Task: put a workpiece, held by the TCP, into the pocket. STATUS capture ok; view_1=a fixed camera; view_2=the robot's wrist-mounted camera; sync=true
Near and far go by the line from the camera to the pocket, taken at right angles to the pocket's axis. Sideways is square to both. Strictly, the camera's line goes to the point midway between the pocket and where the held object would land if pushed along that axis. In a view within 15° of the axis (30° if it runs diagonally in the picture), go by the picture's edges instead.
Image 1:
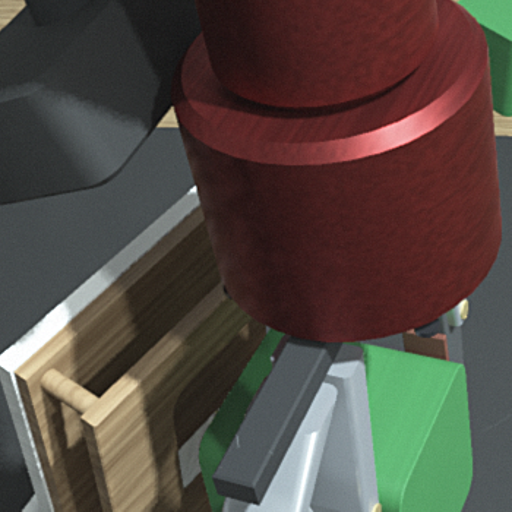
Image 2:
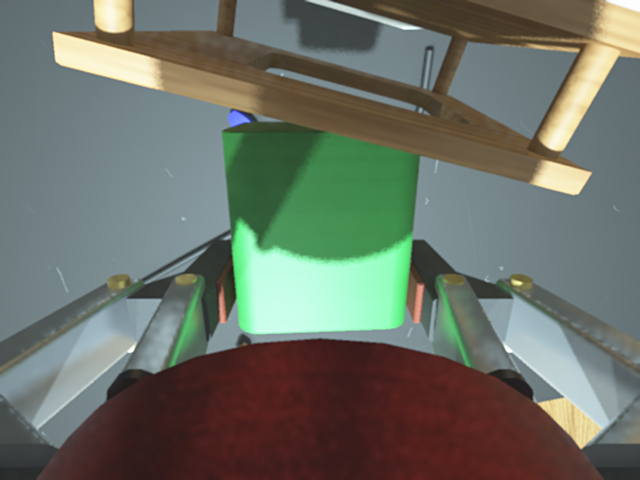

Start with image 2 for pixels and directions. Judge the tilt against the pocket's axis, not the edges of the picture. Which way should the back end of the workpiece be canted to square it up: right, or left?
It should be canted left.
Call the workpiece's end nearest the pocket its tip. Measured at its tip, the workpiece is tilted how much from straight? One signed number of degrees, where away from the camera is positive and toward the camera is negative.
+8.8°
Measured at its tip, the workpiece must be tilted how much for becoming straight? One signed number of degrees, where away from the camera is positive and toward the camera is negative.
-8.8°
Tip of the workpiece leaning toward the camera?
No
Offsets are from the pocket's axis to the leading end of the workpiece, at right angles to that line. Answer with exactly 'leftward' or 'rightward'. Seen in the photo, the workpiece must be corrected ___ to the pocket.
rightward
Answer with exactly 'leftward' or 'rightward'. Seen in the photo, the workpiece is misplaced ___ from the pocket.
leftward
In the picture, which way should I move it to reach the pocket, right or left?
right
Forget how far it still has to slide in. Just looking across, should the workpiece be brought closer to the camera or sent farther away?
closer
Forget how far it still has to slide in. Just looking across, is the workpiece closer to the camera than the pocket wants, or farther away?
farther away
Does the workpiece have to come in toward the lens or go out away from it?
in
